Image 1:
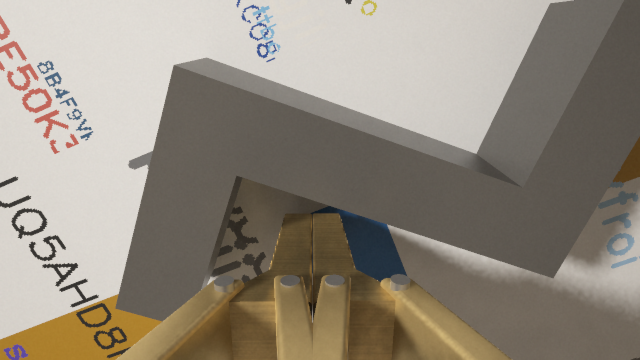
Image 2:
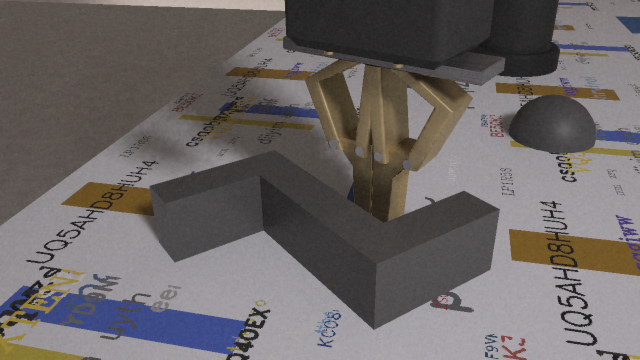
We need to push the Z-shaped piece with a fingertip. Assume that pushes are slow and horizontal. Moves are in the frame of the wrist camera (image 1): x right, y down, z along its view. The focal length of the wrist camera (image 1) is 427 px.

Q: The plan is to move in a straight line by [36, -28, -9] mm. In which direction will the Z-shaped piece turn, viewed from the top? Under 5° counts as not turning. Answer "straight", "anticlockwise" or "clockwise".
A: anticlockwise

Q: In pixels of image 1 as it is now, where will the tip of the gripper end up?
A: [425, 152]

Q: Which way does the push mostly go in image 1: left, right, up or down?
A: right

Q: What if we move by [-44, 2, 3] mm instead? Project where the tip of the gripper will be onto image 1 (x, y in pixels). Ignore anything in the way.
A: [185, 241]

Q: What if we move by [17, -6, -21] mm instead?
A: [367, 225]
